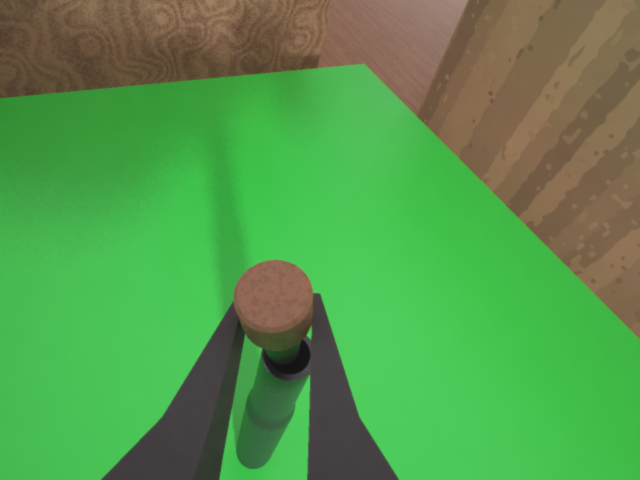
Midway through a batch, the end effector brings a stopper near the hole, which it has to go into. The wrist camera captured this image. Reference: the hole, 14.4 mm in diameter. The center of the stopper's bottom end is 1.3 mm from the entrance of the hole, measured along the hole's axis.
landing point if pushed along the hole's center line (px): [282, 349]
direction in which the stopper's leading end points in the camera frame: [-0.02, 0.53, 0.85]
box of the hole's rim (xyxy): [268, 333, 310, 374]
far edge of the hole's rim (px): [295, 335]
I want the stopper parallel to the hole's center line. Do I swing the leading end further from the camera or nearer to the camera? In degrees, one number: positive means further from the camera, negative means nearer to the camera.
-10
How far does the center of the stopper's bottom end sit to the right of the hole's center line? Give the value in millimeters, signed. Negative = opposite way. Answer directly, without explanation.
-2.6
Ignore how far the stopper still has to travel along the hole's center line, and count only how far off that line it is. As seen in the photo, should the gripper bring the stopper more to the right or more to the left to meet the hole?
It should bring it more to the right.
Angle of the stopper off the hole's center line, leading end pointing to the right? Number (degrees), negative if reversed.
+8
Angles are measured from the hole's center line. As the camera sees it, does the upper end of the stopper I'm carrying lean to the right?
No
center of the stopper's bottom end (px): [283, 348]
